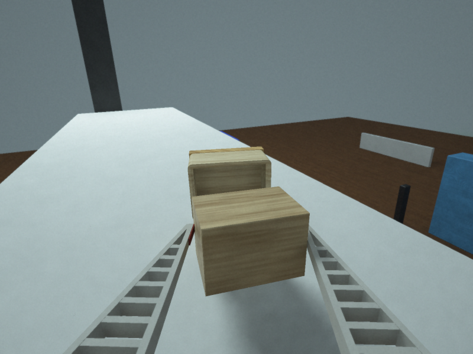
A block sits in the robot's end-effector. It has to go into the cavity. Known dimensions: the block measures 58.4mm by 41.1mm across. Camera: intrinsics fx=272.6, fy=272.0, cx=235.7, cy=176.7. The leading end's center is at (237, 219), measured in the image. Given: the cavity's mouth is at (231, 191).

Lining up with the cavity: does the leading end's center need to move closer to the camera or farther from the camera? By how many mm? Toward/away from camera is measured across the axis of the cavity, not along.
Farther, 0.4 mm
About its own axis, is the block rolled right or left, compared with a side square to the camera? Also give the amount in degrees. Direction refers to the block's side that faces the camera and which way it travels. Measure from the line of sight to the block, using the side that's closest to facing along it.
Right, 25°
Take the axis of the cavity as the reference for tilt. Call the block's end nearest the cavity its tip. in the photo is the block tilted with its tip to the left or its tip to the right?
left
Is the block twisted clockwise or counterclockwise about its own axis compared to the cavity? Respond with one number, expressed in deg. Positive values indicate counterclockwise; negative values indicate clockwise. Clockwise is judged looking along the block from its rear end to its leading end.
-1
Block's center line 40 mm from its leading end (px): (257, 253)
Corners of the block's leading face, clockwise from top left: (192, 196), (278, 186), (276, 238), (196, 251)
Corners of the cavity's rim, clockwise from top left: (193, 169), (266, 164), (265, 210), (197, 216)
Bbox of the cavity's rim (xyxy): [193, 164, 266, 216]
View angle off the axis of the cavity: 24°
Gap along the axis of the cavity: 49.0 mm
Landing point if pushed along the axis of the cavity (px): (230, 190)
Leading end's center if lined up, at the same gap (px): (238, 219)
